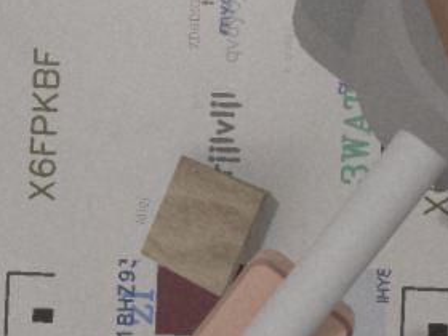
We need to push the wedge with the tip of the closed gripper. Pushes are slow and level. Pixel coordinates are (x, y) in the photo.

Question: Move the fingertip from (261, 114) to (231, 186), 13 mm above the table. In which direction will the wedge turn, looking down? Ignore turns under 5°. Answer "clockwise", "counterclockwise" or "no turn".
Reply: no turn
